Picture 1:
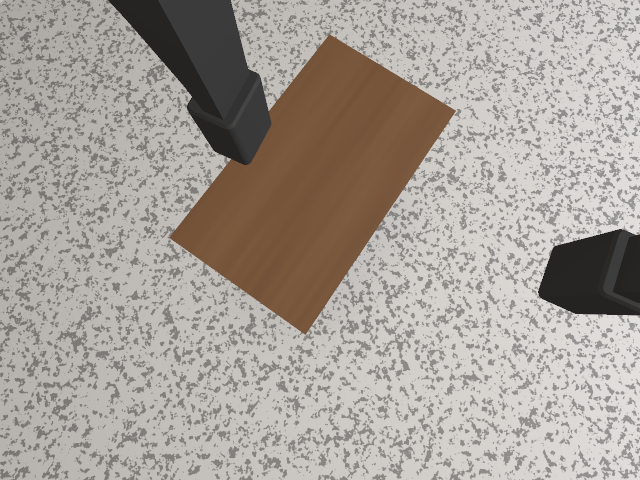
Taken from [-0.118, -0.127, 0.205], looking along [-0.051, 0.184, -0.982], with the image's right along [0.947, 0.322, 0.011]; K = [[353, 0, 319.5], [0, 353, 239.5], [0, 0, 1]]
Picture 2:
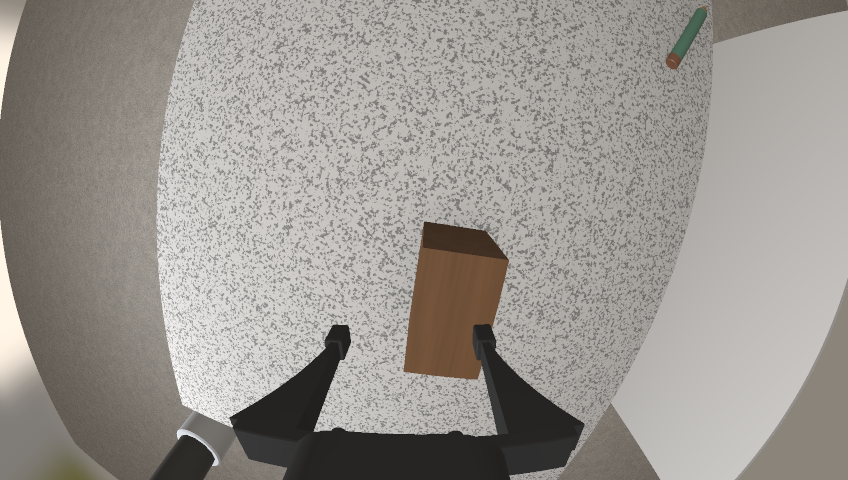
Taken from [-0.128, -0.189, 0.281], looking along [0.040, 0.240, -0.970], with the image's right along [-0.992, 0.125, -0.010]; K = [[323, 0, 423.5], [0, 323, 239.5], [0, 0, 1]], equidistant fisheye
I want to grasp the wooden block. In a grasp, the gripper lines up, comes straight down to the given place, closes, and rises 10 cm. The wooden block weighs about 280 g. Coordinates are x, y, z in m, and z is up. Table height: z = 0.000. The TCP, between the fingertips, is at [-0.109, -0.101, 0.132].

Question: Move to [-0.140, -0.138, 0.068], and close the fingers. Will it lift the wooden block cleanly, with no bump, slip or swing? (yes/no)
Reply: no

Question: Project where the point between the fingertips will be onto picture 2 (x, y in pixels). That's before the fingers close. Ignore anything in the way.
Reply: [453, 233]

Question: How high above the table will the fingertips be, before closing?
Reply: 0.068 m
